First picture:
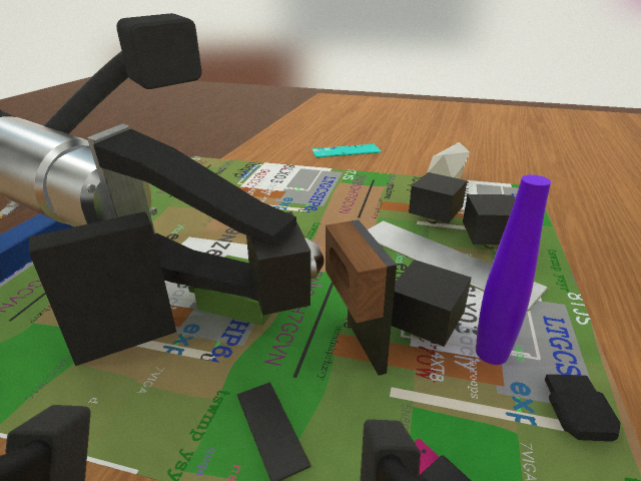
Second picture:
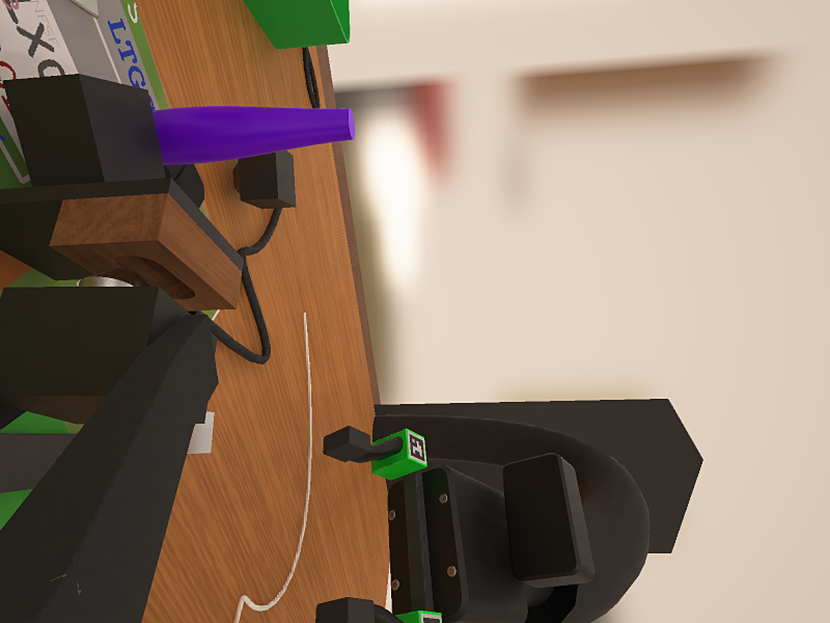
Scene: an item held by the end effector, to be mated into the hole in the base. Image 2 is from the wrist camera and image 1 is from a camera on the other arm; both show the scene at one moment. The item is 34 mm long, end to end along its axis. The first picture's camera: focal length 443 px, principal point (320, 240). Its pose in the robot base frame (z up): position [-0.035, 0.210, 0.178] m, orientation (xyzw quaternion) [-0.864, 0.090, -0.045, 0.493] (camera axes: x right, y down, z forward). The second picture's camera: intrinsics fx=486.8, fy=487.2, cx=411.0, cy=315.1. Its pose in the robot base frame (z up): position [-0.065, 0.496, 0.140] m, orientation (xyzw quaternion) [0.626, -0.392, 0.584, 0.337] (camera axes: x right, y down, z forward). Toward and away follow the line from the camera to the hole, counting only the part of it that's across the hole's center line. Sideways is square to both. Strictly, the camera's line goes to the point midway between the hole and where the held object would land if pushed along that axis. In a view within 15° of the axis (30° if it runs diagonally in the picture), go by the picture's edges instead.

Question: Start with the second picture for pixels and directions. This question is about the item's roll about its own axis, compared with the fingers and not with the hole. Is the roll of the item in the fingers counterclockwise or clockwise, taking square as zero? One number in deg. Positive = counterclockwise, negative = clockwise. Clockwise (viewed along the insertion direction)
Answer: 0.0
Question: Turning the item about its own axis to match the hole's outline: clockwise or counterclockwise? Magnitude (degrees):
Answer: Counterclockwise, 5.6°
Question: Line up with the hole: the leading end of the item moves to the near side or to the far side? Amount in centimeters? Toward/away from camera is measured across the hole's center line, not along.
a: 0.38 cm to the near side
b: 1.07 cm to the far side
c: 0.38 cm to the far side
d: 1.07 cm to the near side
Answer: b
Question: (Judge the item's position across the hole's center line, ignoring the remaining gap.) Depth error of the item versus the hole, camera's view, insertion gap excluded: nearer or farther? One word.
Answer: nearer
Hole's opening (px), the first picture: (339, 268)
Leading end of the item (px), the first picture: (320, 254)
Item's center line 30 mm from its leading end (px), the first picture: (261, 264)
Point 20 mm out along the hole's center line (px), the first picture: (299, 275)
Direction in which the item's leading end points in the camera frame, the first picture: [0.95, -0.16, 0.26]
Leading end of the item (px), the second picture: (133, 279)
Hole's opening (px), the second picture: (157, 279)
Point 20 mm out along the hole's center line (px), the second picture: (143, 345)
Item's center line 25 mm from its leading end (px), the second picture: (111, 373)
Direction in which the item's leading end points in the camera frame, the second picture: [0.00, -0.93, 0.37]
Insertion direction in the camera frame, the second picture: [0.00, -0.93, 0.37]
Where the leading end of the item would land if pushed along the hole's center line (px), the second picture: (137, 259)
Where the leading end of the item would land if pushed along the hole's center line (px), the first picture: (331, 252)
